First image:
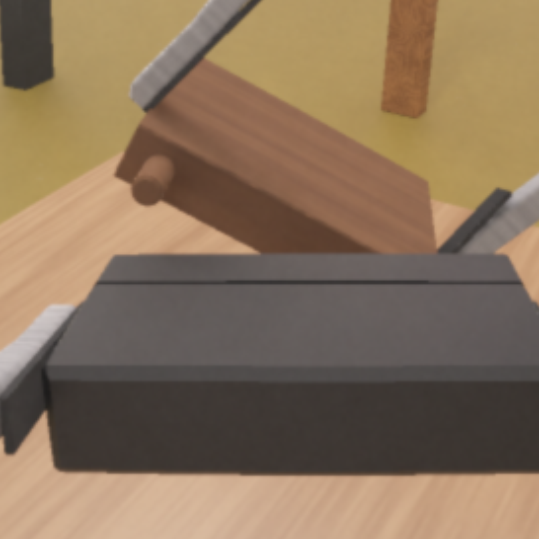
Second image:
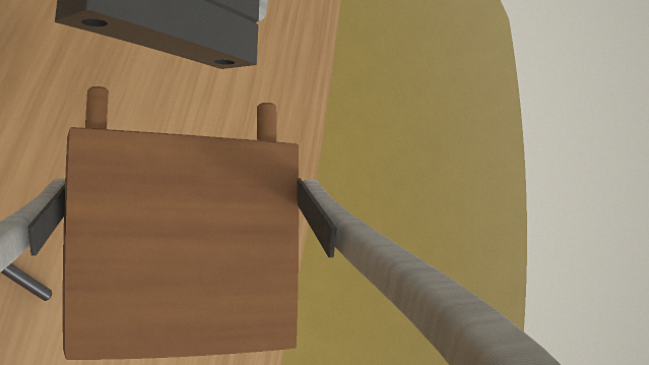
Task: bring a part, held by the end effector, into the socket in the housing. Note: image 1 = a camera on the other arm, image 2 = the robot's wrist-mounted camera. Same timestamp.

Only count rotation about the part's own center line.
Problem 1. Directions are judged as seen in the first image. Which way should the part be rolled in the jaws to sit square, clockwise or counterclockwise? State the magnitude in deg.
clockwise, 17 degrees
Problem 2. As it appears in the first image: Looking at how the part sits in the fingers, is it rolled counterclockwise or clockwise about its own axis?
counterclockwise
